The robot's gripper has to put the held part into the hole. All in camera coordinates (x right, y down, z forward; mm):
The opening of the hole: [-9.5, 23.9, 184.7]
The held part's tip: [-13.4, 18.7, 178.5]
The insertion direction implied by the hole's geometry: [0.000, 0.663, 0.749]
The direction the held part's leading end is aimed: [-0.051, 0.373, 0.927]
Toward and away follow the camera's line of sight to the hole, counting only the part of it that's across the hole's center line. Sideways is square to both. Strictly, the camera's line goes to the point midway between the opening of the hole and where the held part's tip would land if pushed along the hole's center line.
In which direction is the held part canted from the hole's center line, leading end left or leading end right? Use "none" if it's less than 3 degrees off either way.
none
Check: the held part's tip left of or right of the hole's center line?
Left
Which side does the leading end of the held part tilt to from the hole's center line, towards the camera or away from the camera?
Away
